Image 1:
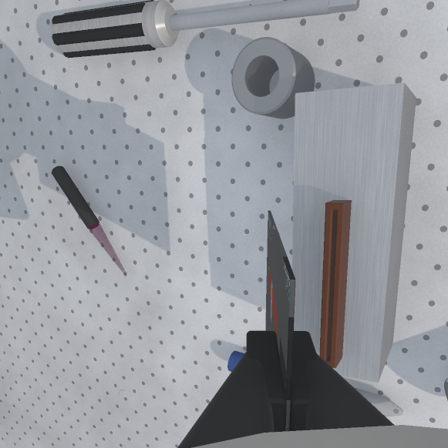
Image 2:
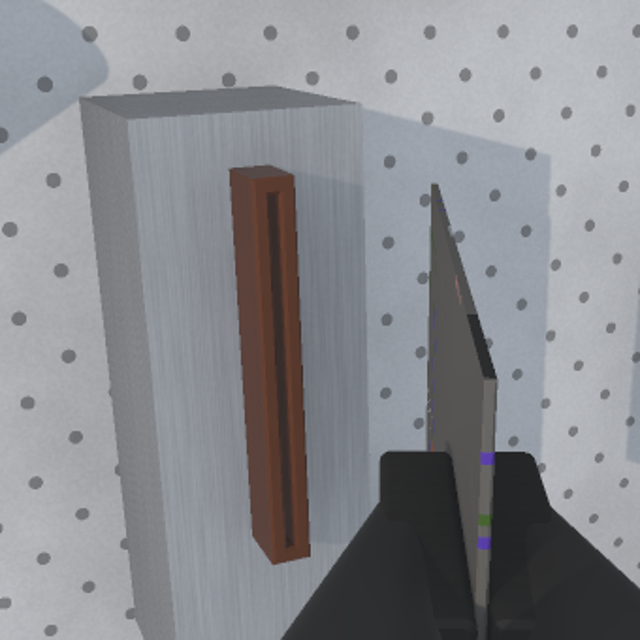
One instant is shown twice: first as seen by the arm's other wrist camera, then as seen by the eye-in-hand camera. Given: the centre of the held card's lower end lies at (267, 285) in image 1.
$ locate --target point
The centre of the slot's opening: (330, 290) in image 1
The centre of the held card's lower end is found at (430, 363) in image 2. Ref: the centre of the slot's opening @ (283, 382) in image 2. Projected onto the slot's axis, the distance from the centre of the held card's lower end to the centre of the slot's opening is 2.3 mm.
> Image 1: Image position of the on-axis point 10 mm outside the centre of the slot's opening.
(322, 298)

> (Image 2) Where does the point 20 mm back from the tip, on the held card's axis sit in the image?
(436, 410)

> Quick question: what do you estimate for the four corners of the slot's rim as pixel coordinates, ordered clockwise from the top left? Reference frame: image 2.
(270, 202), (279, 201), (295, 541), (287, 543)

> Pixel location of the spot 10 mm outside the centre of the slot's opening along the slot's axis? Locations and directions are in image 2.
(308, 405)

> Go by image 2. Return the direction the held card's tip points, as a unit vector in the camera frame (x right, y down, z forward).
[0.04, -0.32, 0.95]

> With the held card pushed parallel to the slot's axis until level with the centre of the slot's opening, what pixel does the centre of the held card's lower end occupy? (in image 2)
(423, 358)

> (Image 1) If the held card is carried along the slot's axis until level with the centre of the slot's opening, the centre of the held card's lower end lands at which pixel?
(269, 283)

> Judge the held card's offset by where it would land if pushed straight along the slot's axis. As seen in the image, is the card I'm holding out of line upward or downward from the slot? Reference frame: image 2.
upward

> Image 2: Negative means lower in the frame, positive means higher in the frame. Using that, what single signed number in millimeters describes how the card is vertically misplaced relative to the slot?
+0.7 mm

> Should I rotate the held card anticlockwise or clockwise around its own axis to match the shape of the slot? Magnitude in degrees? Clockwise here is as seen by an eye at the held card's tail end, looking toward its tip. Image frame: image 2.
1° anticlockwise

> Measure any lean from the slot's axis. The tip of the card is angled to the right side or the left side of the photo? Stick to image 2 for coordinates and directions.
It is angled to the right side.

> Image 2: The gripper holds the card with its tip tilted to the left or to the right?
The tip is tilted to the right.

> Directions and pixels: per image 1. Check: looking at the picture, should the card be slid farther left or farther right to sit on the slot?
Farther right

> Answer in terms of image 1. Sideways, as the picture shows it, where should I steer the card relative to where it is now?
Further right
